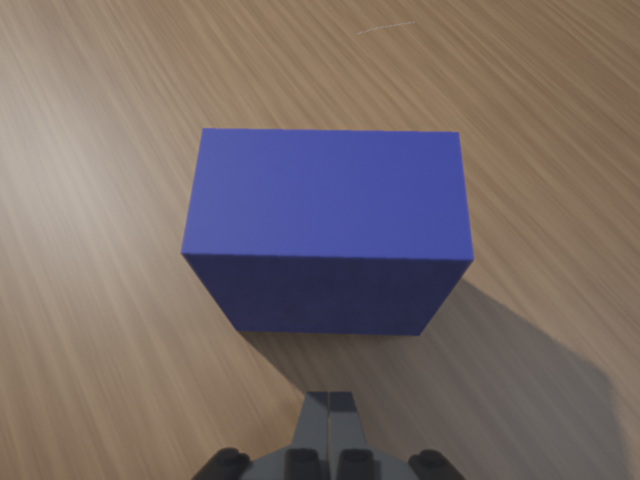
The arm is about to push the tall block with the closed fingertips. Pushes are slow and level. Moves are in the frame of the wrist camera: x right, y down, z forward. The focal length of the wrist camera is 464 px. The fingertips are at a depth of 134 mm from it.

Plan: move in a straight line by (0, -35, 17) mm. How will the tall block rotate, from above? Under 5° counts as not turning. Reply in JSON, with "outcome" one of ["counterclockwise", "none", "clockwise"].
{"outcome": "none"}

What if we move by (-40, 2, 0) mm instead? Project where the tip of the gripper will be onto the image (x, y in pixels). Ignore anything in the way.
(189, 433)
